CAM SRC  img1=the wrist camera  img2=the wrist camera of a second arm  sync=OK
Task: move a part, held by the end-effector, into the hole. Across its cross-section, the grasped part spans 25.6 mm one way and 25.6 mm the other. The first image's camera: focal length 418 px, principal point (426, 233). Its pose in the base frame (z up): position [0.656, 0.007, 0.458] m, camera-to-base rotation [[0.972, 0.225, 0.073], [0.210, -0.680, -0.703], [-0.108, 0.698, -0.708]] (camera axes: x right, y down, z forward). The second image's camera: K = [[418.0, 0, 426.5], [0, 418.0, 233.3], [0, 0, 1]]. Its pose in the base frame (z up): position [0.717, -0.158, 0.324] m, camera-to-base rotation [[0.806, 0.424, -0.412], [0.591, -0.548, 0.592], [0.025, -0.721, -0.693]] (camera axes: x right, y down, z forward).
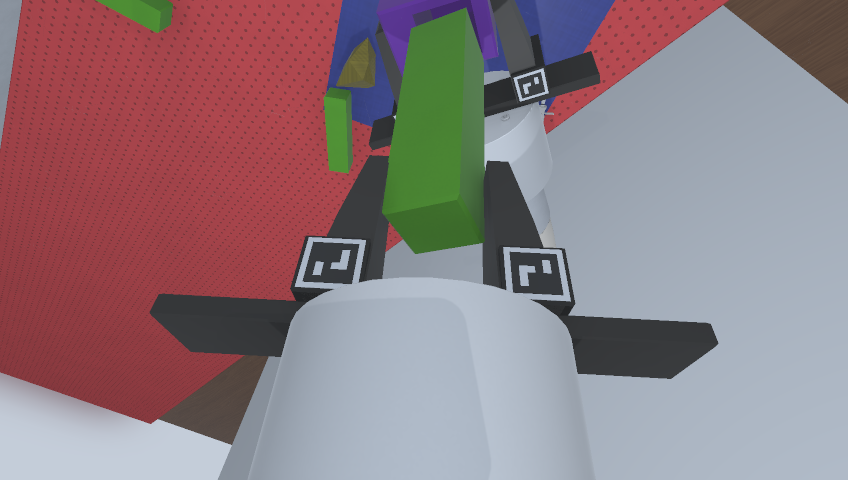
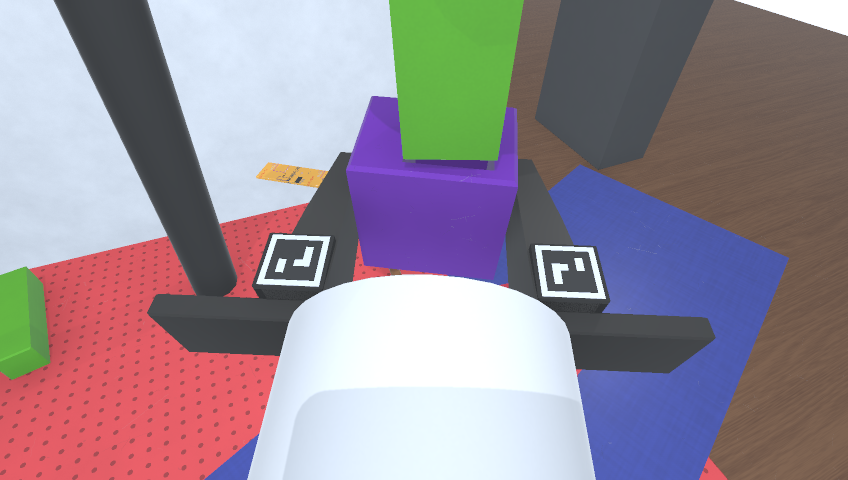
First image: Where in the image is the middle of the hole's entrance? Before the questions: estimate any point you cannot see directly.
(448, 34)
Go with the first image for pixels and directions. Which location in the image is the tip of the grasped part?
(448, 42)
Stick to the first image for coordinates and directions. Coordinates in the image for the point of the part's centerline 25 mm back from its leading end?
(445, 76)
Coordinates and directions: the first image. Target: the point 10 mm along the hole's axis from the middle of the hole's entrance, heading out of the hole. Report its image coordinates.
(447, 45)
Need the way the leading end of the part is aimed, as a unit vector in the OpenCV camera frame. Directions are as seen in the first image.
[0.07, -0.82, 0.57]
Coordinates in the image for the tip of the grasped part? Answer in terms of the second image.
(450, 131)
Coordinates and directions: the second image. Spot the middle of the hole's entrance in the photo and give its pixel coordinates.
(451, 136)
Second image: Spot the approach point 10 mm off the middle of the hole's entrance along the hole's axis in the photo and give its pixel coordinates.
(454, 108)
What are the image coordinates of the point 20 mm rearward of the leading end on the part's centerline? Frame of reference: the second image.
(452, 69)
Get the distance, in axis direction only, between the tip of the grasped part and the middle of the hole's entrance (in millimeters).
3
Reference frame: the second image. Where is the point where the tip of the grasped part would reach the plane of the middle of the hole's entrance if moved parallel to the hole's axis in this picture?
(449, 140)
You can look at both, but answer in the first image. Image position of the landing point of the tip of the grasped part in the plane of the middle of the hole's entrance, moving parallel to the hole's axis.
(448, 39)
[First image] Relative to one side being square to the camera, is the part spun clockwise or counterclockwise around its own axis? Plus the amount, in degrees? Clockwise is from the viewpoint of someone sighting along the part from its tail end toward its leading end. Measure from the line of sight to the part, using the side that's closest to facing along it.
24.6° counterclockwise
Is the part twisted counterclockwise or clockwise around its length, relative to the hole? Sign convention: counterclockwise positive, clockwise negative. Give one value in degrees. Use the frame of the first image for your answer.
4.9
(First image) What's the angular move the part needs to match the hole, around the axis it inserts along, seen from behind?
4.9 degrees clockwise
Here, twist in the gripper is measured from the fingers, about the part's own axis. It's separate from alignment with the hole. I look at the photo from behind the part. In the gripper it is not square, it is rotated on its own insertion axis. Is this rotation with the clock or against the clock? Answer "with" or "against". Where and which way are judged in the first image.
against
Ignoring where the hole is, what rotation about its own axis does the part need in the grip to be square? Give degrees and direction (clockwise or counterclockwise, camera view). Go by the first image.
23.7° clockwise
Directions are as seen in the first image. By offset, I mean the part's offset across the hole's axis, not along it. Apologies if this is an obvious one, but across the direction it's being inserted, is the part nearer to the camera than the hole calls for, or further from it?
further
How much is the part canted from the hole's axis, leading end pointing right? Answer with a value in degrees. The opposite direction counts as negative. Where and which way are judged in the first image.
0.9
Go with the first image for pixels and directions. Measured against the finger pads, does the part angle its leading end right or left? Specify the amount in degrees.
1.1° right
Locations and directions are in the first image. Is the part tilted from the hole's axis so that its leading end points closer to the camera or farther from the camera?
closer
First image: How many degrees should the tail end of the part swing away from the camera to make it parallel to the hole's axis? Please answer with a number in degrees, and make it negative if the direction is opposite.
-2.6
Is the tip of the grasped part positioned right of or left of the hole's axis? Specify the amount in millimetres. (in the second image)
1 mm left
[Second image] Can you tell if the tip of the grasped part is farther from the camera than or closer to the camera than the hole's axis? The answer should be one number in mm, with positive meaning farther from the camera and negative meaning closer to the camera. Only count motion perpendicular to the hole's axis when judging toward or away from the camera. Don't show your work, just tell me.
-2
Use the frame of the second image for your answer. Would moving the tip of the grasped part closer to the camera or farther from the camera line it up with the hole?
farther
